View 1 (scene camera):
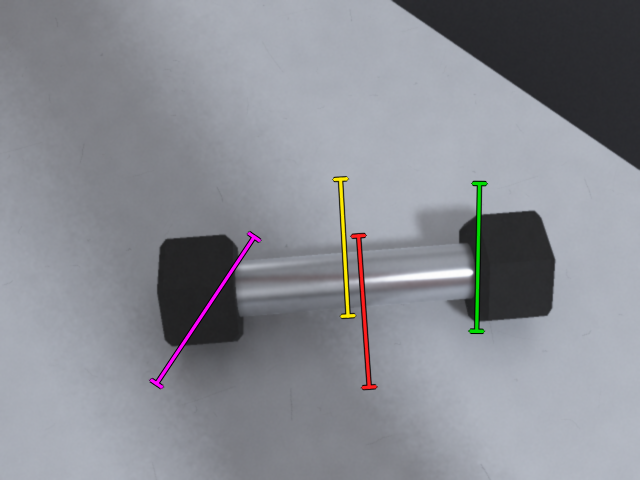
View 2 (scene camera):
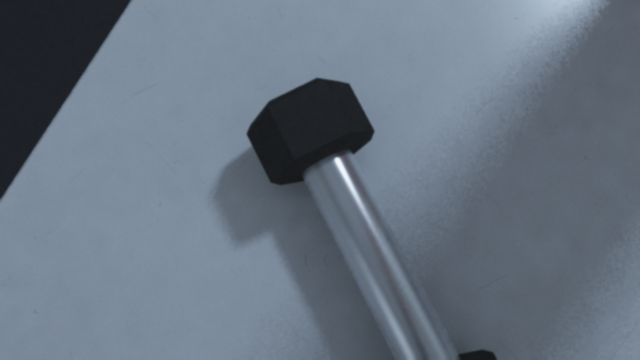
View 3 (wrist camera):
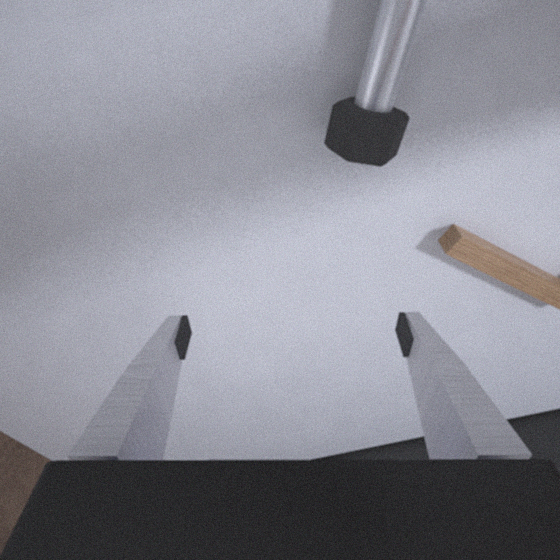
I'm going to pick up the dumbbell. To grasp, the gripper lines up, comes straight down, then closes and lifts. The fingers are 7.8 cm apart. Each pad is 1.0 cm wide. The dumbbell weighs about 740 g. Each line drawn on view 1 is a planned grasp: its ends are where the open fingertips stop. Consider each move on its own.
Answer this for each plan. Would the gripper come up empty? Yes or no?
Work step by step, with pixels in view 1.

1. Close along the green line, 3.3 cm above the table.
Open fingertips: [476, 331] and [479, 183]
Way in: clear.
The fingers overlap it by 1.1 cm from their tips.
They meet a corner or a slope.
That's too steep for friction to hold.
Answer: Yes

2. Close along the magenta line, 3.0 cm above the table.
Open fingertips: [156, 383] and [254, 236]
Way in: clear.
The fingers overlap it by 1.5 cm from their tips.
They meet a corner or a slope.
That's too steep for friction to hold.
Answer: Yes
